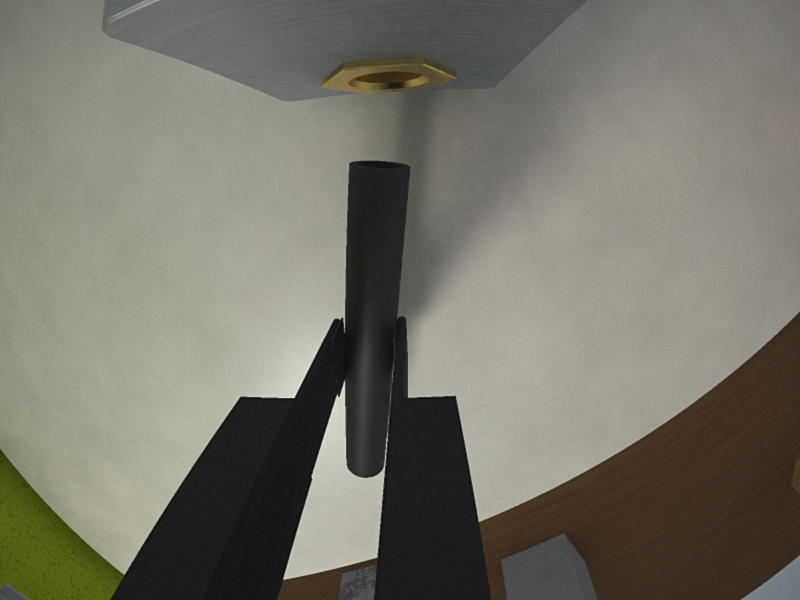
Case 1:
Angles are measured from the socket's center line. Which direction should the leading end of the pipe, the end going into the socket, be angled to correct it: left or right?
left
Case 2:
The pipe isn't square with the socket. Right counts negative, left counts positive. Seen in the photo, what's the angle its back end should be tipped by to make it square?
-7°
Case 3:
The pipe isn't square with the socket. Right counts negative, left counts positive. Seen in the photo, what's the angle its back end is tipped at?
7°
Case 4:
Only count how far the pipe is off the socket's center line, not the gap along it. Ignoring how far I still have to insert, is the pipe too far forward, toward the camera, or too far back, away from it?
It's too far back.
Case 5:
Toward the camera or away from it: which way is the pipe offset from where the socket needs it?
Away
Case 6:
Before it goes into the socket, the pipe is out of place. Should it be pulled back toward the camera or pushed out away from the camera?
Pulled back
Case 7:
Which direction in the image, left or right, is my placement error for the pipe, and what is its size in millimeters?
Left, 3.4 mm
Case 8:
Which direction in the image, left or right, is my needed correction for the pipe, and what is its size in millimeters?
Right, 3.4 mm
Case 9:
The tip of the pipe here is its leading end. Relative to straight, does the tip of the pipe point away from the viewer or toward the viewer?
toward
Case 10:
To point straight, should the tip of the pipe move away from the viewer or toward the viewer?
away
